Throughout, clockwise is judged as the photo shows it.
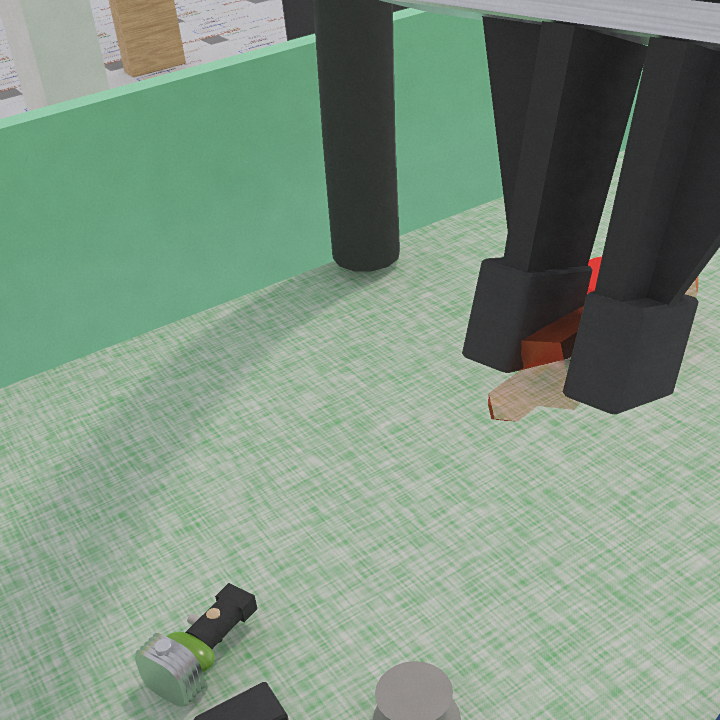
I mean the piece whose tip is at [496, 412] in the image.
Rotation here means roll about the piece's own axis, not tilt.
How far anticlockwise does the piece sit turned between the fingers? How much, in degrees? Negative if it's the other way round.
17
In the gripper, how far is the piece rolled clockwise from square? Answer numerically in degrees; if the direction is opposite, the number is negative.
-17
